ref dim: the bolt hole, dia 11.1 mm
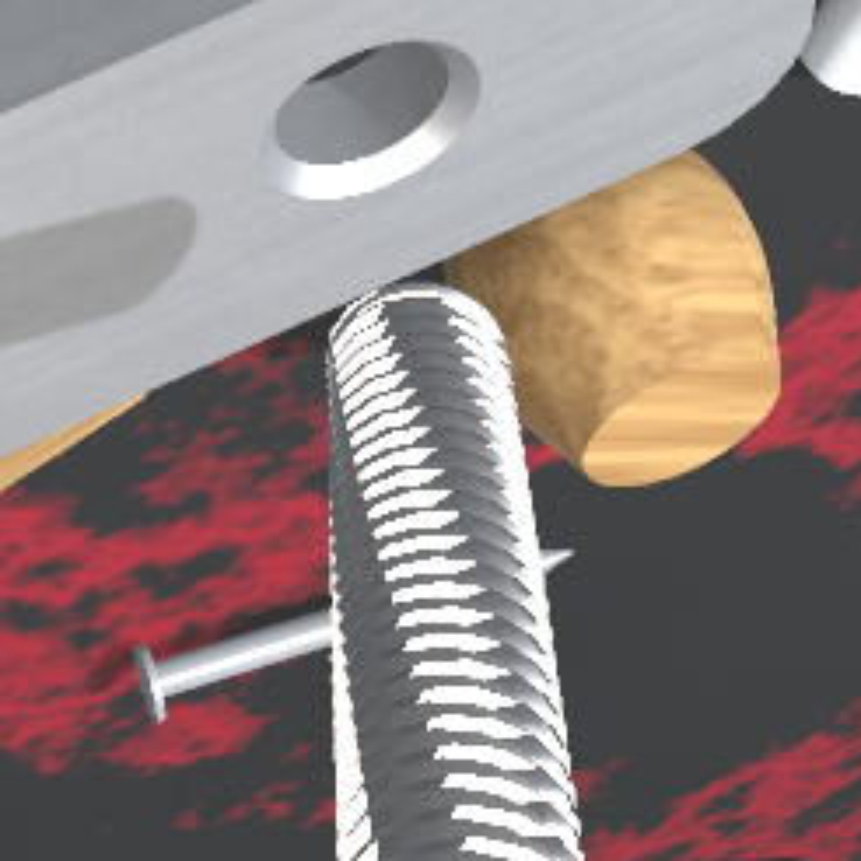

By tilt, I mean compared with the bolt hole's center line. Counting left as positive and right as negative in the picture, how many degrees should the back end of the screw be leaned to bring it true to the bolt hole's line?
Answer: -11°
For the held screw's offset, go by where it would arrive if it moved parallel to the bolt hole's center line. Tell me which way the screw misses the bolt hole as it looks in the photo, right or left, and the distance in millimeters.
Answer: Left, 3 millimeters
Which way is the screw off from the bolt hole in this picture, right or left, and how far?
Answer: Left, 3 mm
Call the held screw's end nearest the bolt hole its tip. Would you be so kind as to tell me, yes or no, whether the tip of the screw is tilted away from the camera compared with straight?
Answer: Yes
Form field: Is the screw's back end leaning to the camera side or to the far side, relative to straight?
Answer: The back end leans 29° to the camera side.
